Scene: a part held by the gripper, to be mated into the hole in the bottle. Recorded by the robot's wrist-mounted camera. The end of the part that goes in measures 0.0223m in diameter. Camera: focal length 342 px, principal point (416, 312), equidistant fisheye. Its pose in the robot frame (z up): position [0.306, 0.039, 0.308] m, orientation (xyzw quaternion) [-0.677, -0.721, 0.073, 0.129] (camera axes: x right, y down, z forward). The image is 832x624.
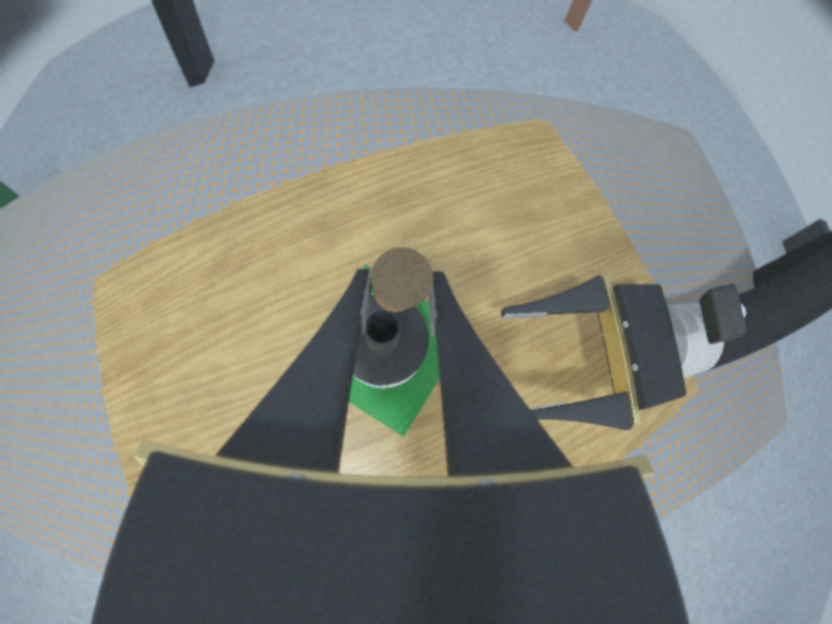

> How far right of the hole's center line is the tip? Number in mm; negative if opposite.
6.9

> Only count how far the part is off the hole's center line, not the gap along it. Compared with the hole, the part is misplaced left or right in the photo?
Right

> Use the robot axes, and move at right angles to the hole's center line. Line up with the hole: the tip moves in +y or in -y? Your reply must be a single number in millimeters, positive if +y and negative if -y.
-6.9

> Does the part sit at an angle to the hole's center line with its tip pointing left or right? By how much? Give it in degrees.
3 degrees left

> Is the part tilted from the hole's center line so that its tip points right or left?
Left

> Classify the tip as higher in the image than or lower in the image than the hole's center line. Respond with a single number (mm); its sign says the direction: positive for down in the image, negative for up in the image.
0.5

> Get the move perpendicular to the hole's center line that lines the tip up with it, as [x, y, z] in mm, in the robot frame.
[-0.2, -6.9, 0.0]

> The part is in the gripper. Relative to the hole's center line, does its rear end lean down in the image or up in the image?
Down

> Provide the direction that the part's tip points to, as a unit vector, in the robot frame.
[-0.20, -0.06, -0.98]

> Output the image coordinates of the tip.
(395, 289)

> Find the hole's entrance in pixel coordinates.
(382, 326)

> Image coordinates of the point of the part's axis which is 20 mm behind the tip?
(399, 283)

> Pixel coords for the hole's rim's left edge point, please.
(365, 326)

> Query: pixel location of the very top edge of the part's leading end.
(396, 268)

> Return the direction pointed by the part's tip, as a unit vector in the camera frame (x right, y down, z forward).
[-0.14, 0.07, 0.99]

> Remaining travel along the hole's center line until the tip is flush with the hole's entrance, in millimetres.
Unclear when looking along the axis: probably 59 to 84 mm. A look from the side would help.

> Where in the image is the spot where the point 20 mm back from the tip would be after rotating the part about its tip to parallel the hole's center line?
(396, 273)

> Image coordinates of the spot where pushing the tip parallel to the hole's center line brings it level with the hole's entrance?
(392, 327)
